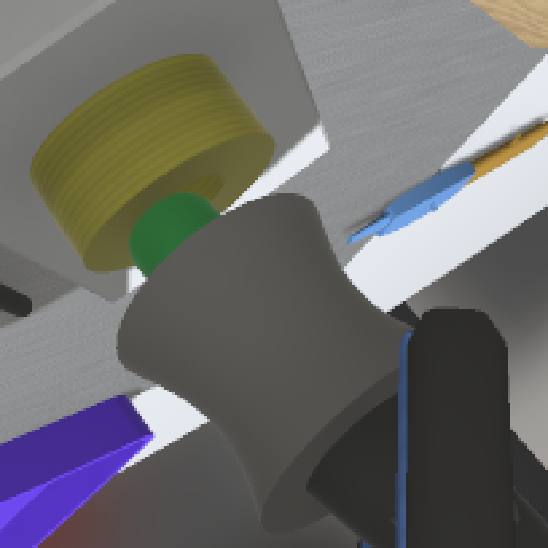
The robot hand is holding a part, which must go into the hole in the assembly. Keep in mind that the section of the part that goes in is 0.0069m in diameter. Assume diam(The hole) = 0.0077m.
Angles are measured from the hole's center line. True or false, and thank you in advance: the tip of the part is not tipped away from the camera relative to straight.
False
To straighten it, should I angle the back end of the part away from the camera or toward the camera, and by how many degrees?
Away from the camera, 13 degrees
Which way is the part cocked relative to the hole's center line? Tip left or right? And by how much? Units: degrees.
Left, 6°
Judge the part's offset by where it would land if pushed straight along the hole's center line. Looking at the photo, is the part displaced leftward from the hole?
Yes
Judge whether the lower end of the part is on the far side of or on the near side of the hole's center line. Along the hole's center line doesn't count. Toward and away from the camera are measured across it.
Near side
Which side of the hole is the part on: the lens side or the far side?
the lens side
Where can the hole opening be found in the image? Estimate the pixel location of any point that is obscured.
[181, 205]
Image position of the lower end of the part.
[164, 224]
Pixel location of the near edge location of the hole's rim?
[172, 192]
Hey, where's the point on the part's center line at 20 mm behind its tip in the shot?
[355, 429]
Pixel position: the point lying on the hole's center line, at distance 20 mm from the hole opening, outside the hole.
[348, 426]
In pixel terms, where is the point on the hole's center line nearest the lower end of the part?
[194, 223]
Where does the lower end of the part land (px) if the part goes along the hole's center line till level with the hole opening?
[151, 205]
